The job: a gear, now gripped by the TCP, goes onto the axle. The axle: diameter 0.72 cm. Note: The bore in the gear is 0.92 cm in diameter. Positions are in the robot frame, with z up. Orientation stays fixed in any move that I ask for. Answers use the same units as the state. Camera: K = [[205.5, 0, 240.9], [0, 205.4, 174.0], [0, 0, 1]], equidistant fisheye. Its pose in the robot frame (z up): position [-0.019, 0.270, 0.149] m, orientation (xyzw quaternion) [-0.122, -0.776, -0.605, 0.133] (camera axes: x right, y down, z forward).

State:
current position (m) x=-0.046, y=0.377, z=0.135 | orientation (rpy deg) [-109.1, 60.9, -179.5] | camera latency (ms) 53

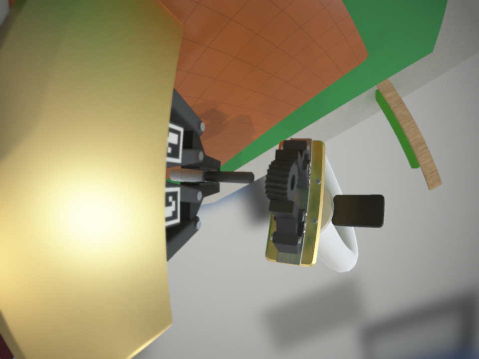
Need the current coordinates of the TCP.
x=-0.046, y=0.377, z=0.135
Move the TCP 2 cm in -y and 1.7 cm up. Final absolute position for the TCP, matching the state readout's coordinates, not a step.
x=-0.046, y=0.357, z=0.152
